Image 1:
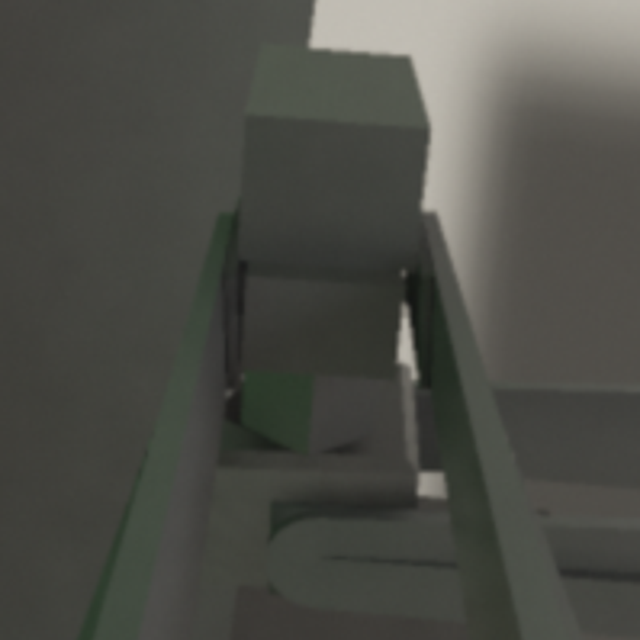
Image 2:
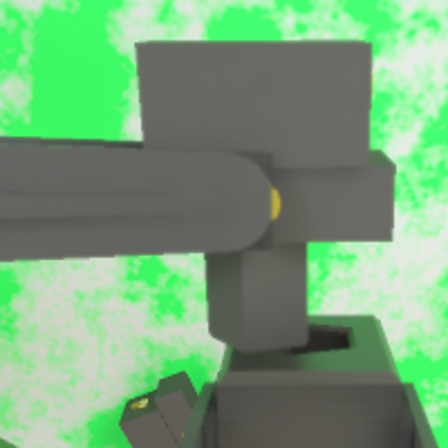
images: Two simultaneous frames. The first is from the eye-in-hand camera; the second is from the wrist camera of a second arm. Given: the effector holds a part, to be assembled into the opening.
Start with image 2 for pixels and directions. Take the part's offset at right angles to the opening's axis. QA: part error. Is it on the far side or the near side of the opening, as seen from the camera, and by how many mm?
Near side, 5.0 mm
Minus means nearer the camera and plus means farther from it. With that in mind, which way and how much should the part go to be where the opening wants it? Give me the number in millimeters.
+5.0 mm
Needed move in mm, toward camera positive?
-5.0 mm
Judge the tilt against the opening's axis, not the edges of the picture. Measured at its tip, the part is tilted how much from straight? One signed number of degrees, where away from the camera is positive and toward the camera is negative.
+3°
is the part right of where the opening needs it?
no
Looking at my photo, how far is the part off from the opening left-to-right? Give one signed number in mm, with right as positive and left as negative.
-8.8 mm
